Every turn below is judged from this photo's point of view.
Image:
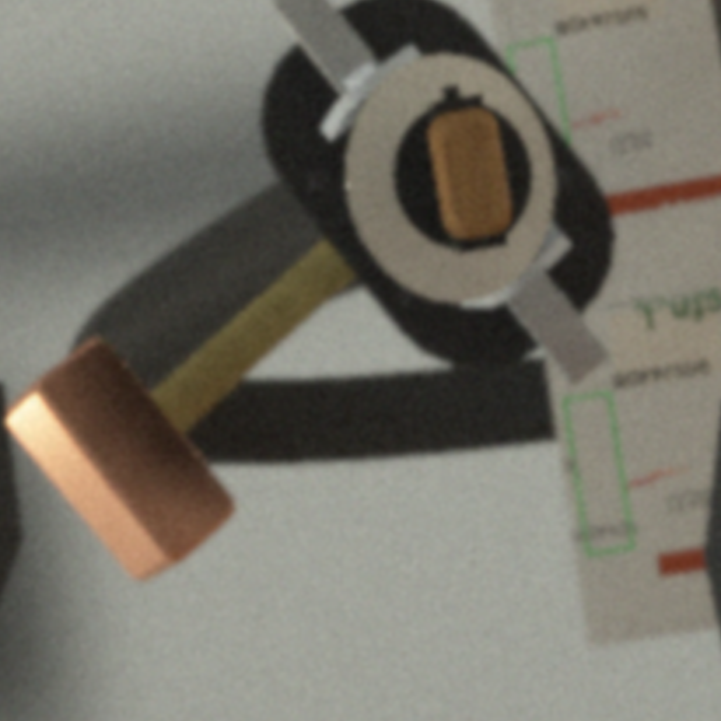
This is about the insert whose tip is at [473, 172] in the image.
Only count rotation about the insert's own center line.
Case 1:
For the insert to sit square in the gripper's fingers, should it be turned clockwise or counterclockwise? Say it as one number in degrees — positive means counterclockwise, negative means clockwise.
28.6
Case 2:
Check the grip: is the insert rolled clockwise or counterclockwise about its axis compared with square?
Clockwise
